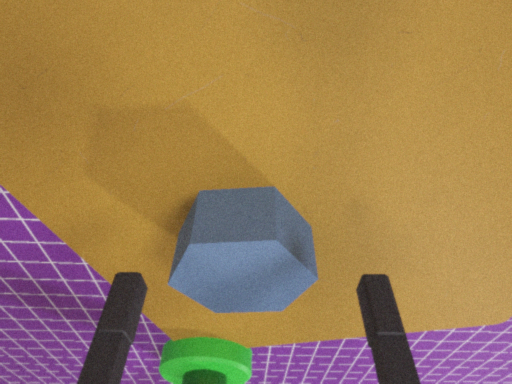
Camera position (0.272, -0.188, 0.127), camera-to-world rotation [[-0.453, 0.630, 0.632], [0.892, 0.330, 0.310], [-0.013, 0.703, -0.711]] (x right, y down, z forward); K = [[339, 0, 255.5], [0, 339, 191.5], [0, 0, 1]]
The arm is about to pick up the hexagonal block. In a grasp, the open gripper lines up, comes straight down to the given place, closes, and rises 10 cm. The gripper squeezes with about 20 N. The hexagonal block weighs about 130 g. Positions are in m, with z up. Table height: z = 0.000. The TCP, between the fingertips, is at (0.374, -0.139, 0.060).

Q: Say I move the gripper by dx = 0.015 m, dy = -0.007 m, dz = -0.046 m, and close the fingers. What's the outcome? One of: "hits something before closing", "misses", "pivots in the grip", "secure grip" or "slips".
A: slips

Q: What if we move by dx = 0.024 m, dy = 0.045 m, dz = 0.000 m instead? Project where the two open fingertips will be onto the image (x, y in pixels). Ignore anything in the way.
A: (229, 328) and (403, 330)

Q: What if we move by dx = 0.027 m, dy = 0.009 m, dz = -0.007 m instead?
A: (154, 299) and (332, 301)

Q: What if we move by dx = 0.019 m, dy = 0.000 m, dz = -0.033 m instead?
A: (151, 238) and (318, 239)

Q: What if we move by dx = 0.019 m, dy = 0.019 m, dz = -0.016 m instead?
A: (184, 279) and (357, 280)
